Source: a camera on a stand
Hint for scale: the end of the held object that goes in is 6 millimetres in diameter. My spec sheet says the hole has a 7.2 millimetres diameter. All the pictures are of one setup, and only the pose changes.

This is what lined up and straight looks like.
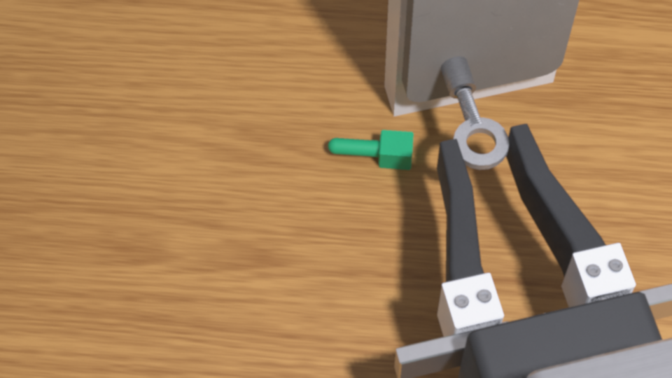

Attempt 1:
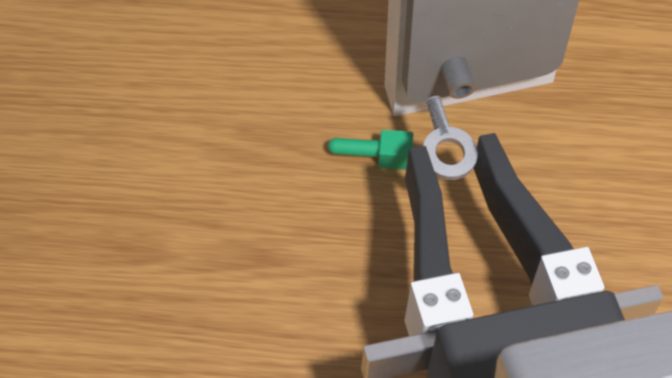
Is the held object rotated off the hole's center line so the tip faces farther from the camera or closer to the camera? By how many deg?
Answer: closer, 5°
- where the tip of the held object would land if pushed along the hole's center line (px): (433, 98)

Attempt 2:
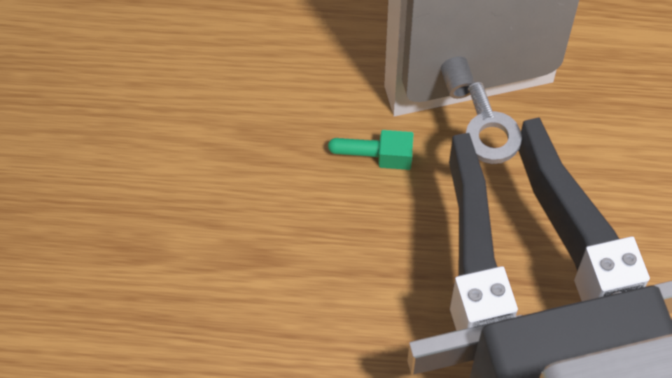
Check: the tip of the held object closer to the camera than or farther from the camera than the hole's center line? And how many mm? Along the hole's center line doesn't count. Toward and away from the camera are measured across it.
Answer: closer, 0.5 mm
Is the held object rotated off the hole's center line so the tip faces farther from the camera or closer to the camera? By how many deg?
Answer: 0°
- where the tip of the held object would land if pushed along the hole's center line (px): (475, 86)

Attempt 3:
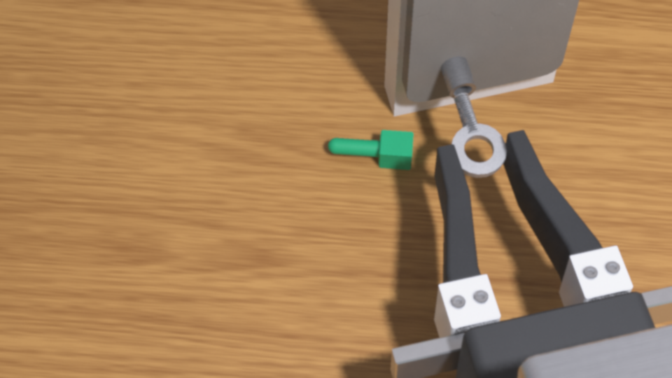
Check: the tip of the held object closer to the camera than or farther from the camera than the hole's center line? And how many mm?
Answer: closer, 1.0 mm
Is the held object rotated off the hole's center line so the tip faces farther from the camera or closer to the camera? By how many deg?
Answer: closer, 6°
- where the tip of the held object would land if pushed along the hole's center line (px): (459, 91)
